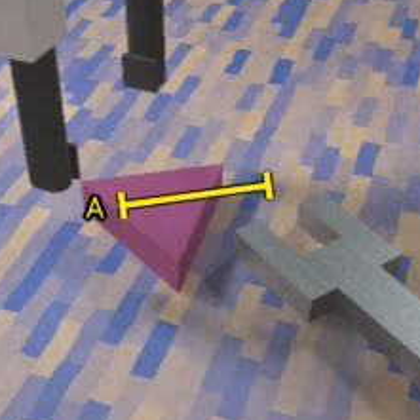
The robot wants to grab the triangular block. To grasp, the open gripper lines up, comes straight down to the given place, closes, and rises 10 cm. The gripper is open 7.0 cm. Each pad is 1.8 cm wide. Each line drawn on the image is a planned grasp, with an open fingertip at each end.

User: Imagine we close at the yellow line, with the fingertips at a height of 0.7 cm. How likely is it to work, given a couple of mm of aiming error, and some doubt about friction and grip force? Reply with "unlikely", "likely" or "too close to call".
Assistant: unlikely
